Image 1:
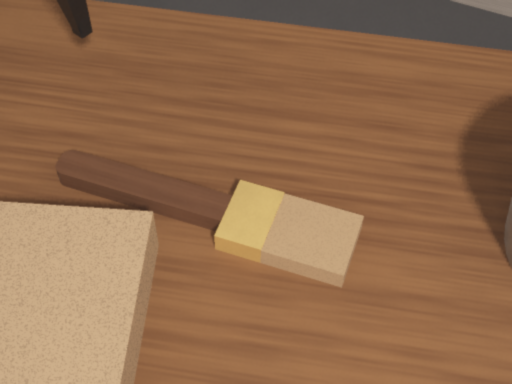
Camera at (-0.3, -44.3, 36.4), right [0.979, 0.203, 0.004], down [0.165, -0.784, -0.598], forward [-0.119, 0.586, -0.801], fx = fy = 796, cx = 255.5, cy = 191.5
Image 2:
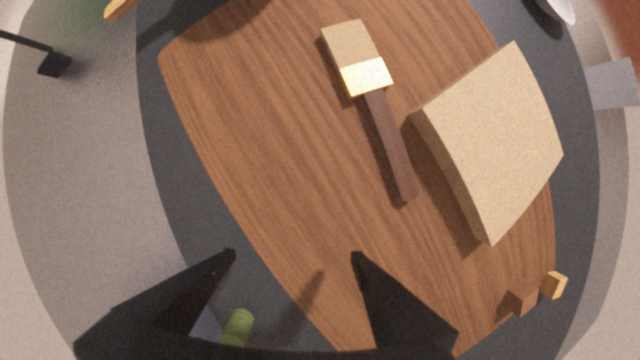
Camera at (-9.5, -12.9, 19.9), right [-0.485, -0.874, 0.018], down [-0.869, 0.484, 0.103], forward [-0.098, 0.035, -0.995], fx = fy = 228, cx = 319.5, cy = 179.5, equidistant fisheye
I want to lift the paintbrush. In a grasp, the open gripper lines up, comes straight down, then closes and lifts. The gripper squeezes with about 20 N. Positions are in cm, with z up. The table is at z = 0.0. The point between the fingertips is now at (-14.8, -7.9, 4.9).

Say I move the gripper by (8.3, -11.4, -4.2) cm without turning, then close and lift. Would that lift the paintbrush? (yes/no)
yes

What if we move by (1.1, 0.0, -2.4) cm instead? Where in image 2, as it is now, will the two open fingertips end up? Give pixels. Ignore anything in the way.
(238, 231) and (339, 233)

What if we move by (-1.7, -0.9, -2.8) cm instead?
(265, 253) and (363, 253)

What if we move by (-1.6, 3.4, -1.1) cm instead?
(220, 279) and (319, 285)
